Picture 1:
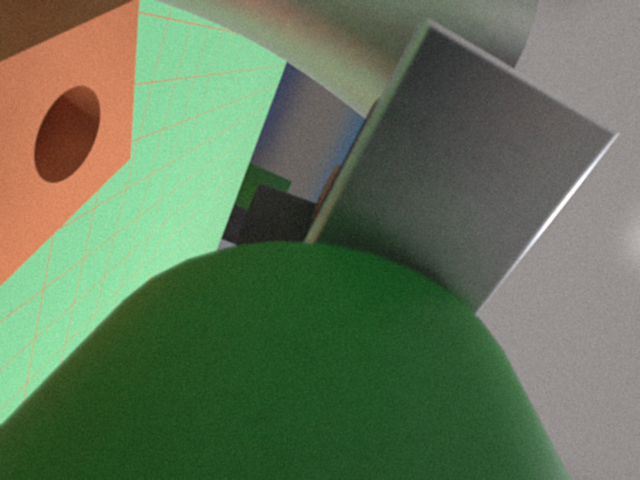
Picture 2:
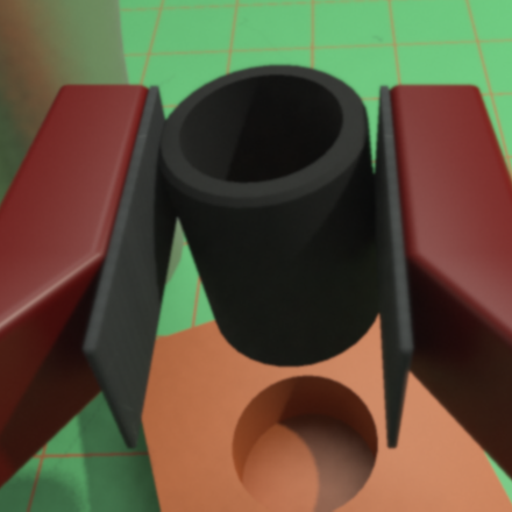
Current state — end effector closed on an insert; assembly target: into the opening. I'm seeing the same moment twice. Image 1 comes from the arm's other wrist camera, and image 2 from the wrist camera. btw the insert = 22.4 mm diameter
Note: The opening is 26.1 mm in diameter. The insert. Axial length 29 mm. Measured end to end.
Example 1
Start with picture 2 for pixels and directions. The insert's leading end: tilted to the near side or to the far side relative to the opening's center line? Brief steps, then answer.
Leading end at (298, 291)
20 mm back along its center line: (273, 182)
If it were straight, that would be at (285, 185)
The difference has a component of 4.8 px to the far side
At about 6.46 px/mm, that's 4.8 / 6.46 = 0.7 mm
Its rear end leans asin(0.7 / 20) = 2° that way, so its leading end points to the near side
So: near side
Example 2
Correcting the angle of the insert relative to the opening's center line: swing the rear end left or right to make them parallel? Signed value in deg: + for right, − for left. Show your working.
Leading end at (298, 291)
20 mm back along its center line: (273, 182)
If it were straight, that would be at (285, 185)
The difference has a component of 11.7 px left
At about 8.99 px/mm, that's 11.7 / 8.99 = 1.3 mm
Its rear end leans asin(1.3 / 20) = 4° that way, so its leading end points right
So: 4
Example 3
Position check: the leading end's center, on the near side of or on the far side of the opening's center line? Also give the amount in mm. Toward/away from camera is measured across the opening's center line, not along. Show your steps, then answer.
Picture 2: leading end at (298, 291), opening at (305, 441)
Picture 1: leading end at (246, 223), opening at (70, 135)
Let g be the gap along the axis, d the offset away from picture 2's camera, and s the offset to the right in picture 2
s ≈ 1.7 mm
In picture 2 it looks 18.3 mm out along the axis: 0.42 g + 0.91 d - 0.01 s = 18.3
In picture 1 it looks 43.1 mm out along the axis: 0.89 g + 0.38 d + 0.23 s = 43.1
Solving: g = 49.1 mm, d = -2.5 mm
So: 2.5 mm to the near side
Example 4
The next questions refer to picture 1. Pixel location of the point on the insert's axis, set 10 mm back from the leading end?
(282, 235)
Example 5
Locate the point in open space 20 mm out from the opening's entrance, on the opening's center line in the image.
(147, 168)
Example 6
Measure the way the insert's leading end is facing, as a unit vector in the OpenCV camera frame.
[-0.94, -0.32, -0.14]
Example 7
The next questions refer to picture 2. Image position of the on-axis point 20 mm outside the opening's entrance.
(297, 385)
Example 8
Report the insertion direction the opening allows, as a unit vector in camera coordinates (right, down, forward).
[0.04, 0.71, 0.70]
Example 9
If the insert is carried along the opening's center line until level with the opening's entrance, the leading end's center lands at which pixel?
(316, 454)
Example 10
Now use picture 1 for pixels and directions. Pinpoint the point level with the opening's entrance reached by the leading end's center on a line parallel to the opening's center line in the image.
(62, 145)
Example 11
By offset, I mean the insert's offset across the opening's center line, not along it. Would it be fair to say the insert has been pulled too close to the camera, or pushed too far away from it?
pulled
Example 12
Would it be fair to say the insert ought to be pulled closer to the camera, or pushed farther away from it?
pushed
